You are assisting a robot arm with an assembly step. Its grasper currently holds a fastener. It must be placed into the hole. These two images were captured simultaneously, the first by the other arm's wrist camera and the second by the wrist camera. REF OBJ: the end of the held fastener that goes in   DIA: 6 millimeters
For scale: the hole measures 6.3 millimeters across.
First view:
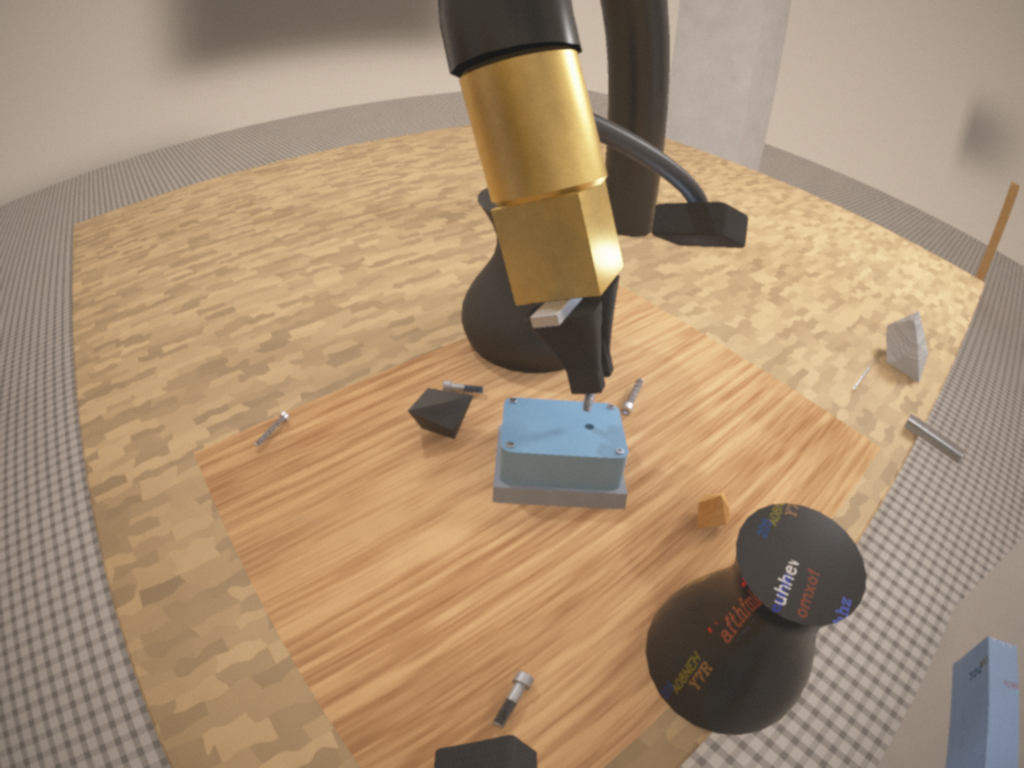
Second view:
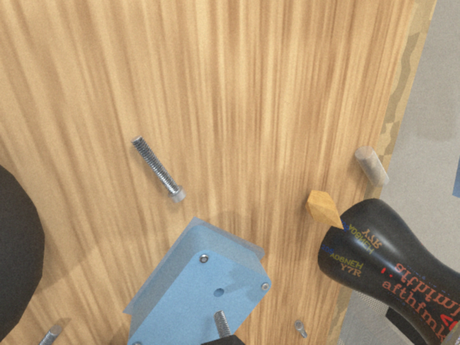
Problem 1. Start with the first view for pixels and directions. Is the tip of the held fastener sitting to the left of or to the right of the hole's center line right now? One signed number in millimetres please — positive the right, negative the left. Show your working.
Tip at x=587, y=409, hole at x=589, y=426
Gap along the axis ≈ 11.8 mm
Pushed straight in, it lands at x=584, y=425
Its miss has a component of 5.1 px to the left
Scale that way ≈ 1.63 px/mm
Offset = 5.1 / 1.63 = 3.1 mm
Answer: -3.1
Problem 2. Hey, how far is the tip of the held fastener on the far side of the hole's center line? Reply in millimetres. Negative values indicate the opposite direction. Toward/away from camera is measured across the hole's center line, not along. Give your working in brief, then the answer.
The first view: tip at x=587, y=409, hole at x=589, y=426
The second view: tip at x=218, y=314, hole at x=218, y=292
Let g be the gap along the axis, d the offset away from the first view's camera, and s the offset to the right in the first view
s ≈ -3.1 mm
In the first view it looks 10.2 mm out along the axis: 0.83 g + 0.57 d = 10.2
In the second view it looks 9.4 mm out along the axis: 0.75 g - 0.57 d - 0.34 s = 9.4
Solving: g = 11.7 mm, d = 0.8 mm
Answer: 0.8
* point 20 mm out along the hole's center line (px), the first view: x=593, y=399
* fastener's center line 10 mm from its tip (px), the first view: x=589, y=395
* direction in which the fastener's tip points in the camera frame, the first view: [-0.06, 0.81, 0.58]
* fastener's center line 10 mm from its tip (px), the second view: x=224, y=332
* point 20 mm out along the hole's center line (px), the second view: x=227, y=325
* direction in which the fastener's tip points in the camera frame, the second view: [-0.34, -0.34, 0.88]
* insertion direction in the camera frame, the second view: [-0.28, -0.31, 0.91]
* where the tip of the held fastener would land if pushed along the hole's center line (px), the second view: x=214, y=295
